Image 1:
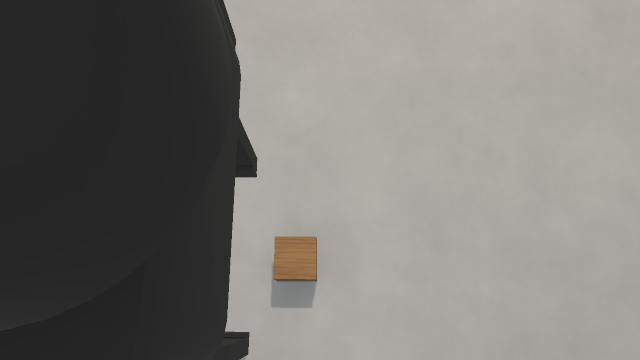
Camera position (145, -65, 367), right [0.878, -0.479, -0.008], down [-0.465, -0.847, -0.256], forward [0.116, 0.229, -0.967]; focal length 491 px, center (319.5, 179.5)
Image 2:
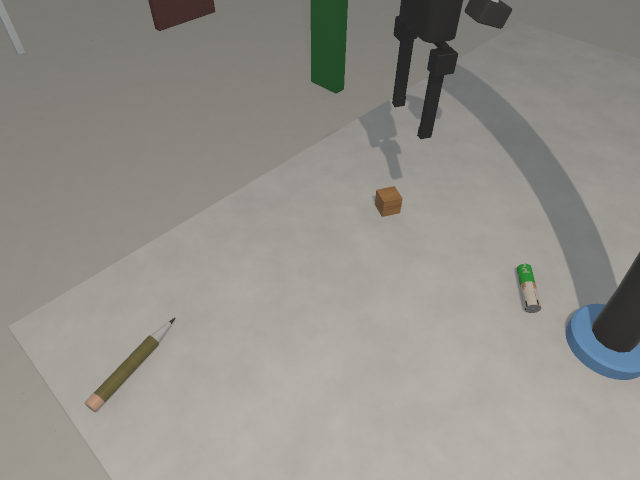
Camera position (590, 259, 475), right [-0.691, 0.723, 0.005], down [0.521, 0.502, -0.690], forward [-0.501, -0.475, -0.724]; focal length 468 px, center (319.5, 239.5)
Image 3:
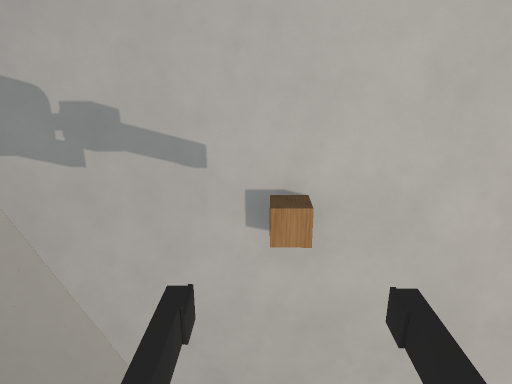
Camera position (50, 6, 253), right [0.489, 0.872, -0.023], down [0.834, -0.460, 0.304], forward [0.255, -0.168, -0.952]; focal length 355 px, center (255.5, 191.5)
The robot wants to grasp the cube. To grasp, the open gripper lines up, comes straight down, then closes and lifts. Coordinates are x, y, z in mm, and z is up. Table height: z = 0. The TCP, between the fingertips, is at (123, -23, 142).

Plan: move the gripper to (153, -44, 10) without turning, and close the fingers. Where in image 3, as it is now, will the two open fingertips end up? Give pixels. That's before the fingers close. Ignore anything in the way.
(225, 237) and (318, 238)

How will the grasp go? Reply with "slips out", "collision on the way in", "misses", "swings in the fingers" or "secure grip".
slips out
